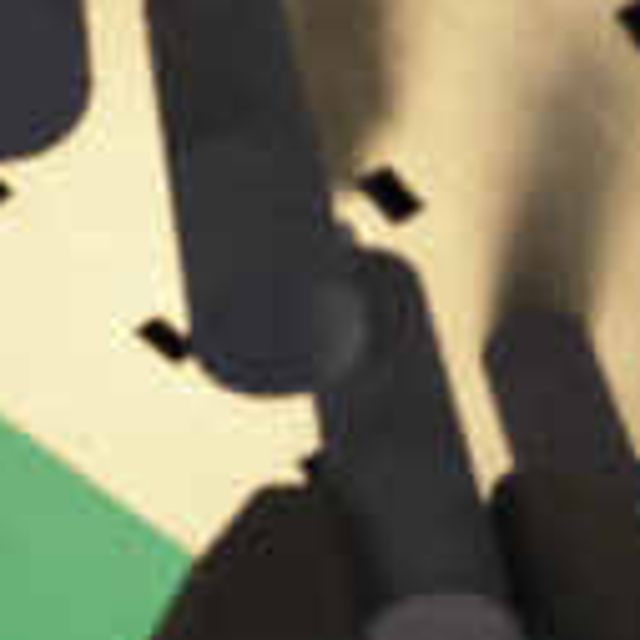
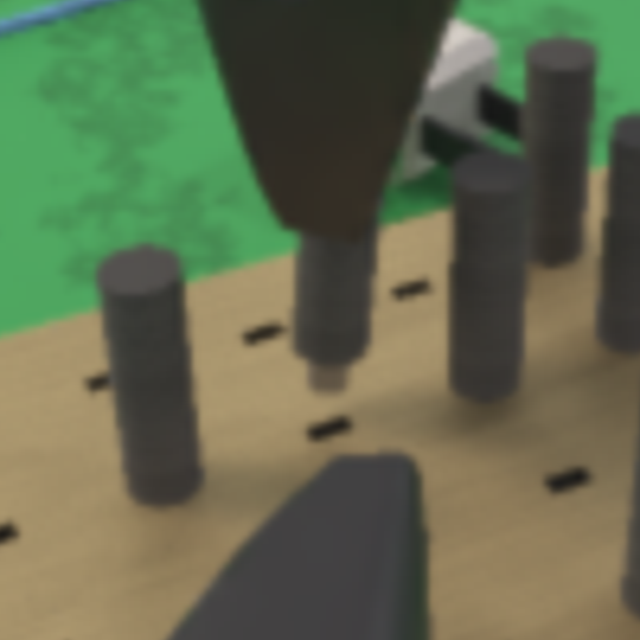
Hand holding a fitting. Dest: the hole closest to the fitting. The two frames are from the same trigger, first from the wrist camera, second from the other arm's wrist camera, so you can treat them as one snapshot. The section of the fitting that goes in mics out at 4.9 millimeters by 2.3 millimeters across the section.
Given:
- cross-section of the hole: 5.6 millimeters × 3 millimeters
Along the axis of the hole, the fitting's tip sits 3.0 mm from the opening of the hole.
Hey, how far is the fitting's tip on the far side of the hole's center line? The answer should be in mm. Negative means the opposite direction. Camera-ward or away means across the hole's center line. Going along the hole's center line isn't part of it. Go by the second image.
+3.8
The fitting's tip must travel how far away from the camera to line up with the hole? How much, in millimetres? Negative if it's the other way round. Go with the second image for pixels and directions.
-3.8
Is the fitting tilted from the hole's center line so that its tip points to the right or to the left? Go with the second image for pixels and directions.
Left
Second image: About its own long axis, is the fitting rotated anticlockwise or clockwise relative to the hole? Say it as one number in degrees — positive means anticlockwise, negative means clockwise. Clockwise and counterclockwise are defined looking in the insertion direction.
-12
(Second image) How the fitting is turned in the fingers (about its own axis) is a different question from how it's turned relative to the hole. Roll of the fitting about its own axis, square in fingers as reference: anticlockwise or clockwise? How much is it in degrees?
Anticlockwise, 25 degrees
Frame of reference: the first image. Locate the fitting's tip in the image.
(346, 239)
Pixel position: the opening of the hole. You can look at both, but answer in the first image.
(391, 196)
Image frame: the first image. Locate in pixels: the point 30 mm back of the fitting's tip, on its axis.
(417, 552)
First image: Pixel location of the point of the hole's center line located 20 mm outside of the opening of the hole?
(450, 398)
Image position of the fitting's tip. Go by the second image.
(326, 389)
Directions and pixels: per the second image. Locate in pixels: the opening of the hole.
(329, 428)
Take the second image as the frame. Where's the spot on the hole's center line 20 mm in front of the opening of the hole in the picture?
(324, 294)
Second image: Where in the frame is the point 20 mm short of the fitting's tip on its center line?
(337, 251)
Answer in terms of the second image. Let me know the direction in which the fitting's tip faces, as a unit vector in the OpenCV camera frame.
[-0.12, 0.78, 0.62]
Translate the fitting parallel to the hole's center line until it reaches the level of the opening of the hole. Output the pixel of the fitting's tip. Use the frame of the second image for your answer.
(327, 408)
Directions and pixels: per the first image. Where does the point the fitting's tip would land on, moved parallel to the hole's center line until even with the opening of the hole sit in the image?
(339, 211)
